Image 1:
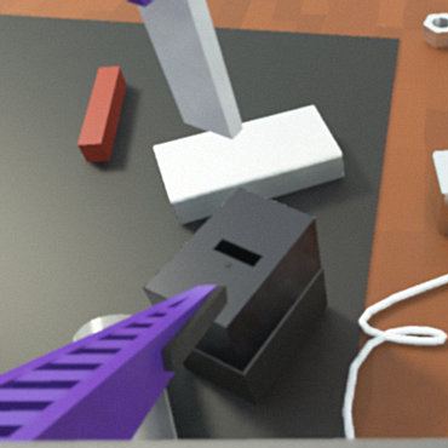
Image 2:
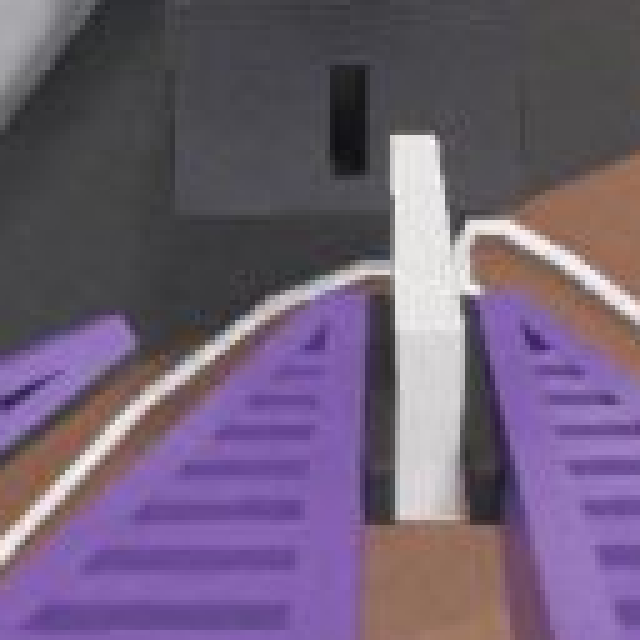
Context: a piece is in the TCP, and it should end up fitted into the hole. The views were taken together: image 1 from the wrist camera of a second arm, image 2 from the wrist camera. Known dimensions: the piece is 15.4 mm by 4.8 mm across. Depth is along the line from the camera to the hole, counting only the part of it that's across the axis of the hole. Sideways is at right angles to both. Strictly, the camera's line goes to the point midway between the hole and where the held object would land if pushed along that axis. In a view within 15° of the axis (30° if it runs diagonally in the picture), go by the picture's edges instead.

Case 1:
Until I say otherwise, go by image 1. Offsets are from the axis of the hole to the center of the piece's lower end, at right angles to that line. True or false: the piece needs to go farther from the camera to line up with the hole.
False

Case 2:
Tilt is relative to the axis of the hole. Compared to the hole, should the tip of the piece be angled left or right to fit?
Left.

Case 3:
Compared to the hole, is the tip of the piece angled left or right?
Right.

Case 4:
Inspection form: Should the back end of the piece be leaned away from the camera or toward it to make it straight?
The back end should be leaned 3° away from the camera.

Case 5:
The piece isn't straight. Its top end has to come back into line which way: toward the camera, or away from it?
away

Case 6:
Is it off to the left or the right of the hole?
right
